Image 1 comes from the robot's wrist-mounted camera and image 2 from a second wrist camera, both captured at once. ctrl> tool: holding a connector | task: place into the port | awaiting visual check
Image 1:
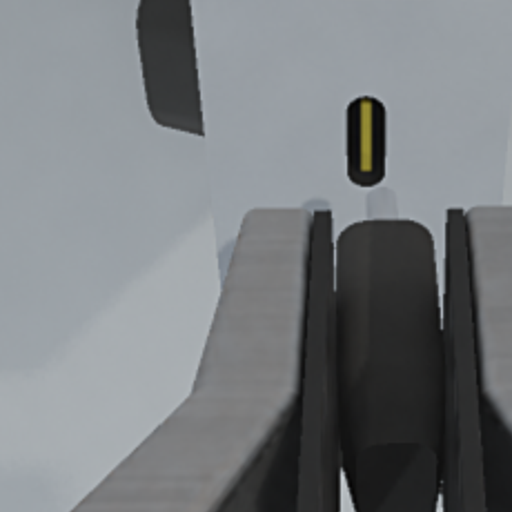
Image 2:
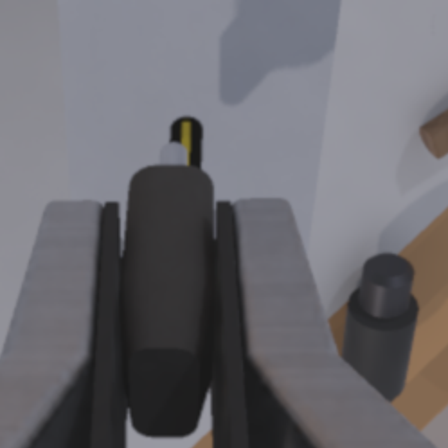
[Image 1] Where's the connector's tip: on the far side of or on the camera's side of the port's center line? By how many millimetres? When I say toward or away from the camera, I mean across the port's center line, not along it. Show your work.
Image 1: leading end at (381, 226), port at (366, 142)
Image 2: leading end at (173, 178), port at (185, 154)
Let g be the gap along the axis, d the offset away from image 1's camera, and s the offset to the right in image 1
s ≈ 1.3 mm
In image 1 it looks 6.6 mm out along the axis: 0.57 g + 0.82 d - 0.01 s = 6.6
In image 2 it looks 2.1 mm out along the axis: 0.58 g - 0.81 d - 0.04 s = 2.1
Solving: g = 7.6 mm, d = 2.8 mm
=> 2.8 mm to the far side

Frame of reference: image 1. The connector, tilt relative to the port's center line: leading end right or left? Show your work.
Leading end at (381, 226)
20 mm back along its center line: (391, 409)
If it were straight, that would be at (382, 405)
The difference has a component of 9.8 px right
At about 14.32 px/mm, that's 9.8 / 14.32 = 0.7 mm
Its tail end leans asin(0.7 / 20) = 2° that way, so its leading end points left
=> Left
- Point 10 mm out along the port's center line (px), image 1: (365, 217)
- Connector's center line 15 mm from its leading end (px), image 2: (169, 285)
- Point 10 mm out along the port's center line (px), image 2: (187, 218)
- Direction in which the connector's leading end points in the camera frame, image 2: [0.04, -0.70, 0.71]
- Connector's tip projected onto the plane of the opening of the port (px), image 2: (172, 131)
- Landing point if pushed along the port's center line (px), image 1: (381, 169)

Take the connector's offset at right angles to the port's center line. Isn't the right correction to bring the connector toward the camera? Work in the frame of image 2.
No

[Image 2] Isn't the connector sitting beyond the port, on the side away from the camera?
No
